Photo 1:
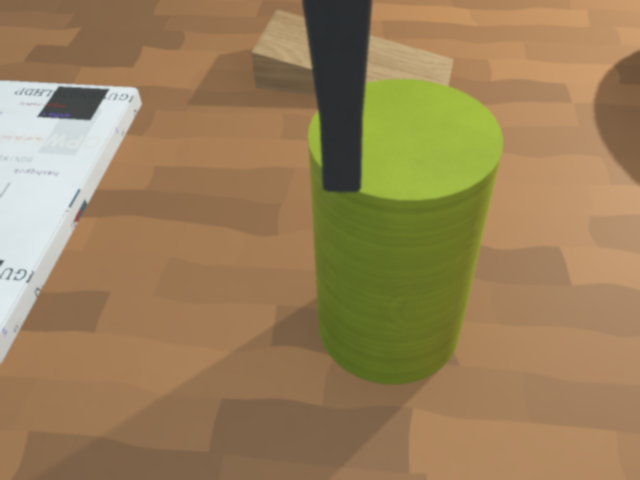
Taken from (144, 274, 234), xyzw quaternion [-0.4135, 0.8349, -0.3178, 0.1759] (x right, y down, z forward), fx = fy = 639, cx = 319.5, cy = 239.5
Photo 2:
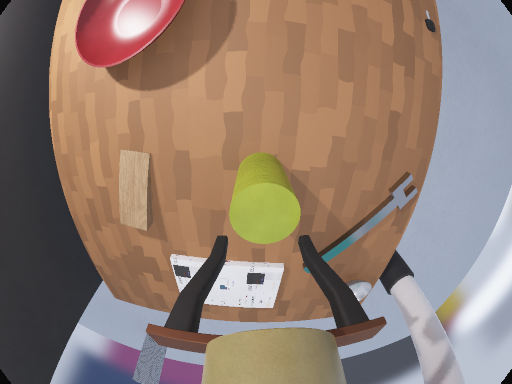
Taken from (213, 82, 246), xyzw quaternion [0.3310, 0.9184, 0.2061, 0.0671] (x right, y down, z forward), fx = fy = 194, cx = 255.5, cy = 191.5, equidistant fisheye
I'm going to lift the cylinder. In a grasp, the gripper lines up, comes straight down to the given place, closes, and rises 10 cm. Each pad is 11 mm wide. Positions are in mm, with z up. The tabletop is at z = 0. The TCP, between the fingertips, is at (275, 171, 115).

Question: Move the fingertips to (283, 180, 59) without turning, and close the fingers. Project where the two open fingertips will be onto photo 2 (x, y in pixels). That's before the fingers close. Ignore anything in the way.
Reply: (234, 217) and (288, 217)

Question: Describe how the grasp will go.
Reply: A finger catches its edge, and pushes it aside.

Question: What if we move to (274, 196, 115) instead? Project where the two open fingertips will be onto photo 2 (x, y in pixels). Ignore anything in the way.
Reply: (247, 255) and (313, 254)

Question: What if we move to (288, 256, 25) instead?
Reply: (268, 240) and (309, 239)
